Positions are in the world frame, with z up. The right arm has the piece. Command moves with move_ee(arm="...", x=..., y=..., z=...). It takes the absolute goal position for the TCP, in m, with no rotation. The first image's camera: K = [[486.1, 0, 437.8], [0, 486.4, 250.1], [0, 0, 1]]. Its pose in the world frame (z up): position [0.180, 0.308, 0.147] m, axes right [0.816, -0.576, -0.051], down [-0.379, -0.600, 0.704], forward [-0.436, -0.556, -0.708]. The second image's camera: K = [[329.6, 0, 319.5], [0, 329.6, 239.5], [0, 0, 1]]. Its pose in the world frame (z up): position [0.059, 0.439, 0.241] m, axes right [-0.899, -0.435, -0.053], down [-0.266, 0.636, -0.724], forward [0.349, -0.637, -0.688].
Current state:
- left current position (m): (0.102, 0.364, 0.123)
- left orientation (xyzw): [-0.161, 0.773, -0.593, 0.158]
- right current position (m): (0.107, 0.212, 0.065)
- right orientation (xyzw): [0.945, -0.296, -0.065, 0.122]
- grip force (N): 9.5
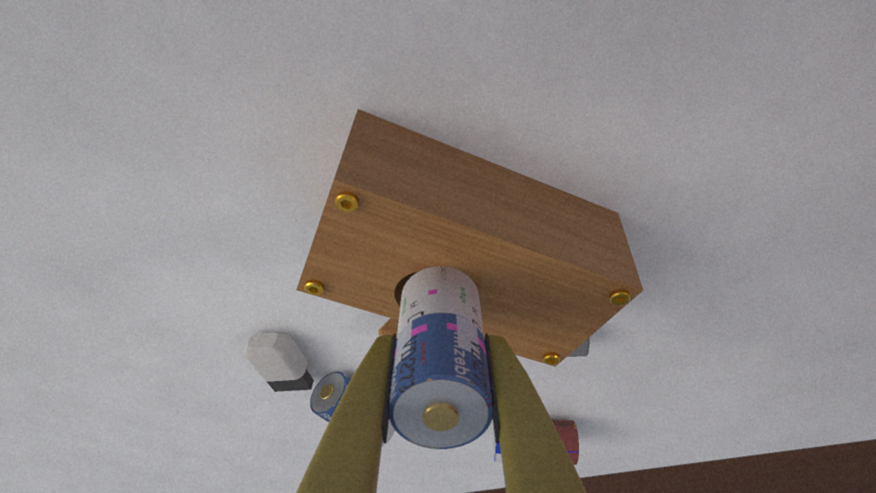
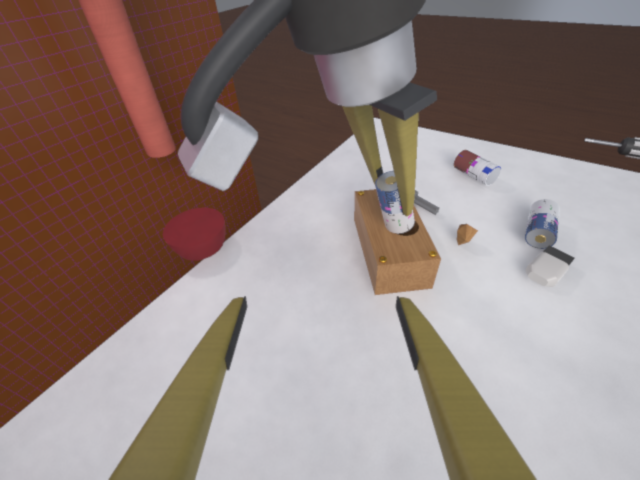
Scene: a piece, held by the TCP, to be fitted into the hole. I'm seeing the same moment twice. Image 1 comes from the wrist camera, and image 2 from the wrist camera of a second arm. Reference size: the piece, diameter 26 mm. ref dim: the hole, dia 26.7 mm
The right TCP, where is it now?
(0.107, 0.212, 0.065)

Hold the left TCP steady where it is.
move_ee(arm="left", x=0.102, y=0.364, z=0.123)
